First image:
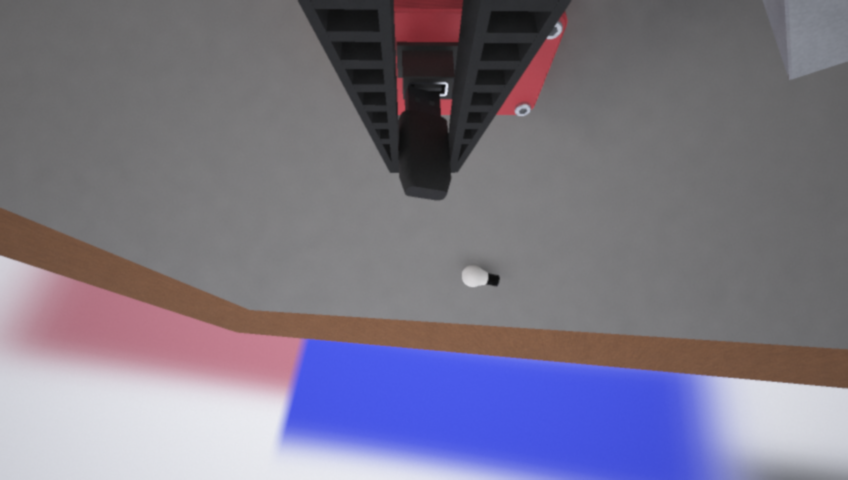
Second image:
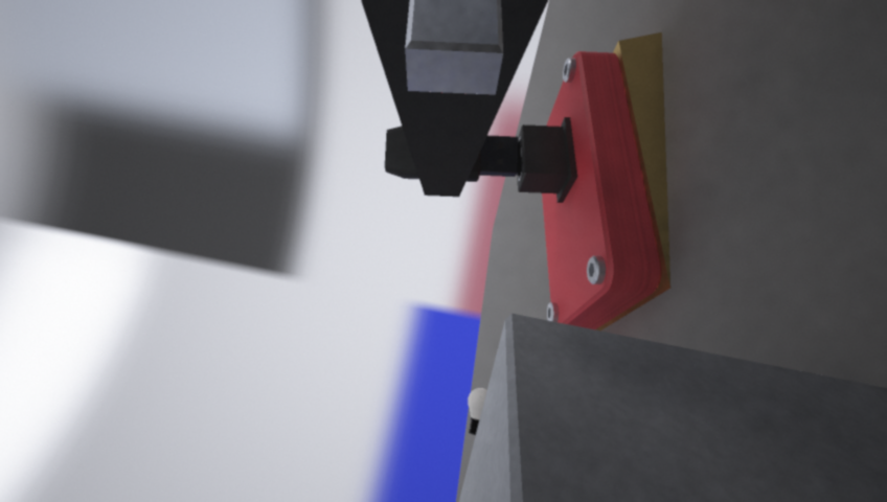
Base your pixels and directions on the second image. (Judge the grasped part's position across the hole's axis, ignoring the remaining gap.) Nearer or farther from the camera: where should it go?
nearer
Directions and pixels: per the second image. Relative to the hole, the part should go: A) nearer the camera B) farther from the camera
A
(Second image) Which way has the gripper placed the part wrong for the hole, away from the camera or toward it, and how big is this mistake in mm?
Away from the camera, 2.7 mm.
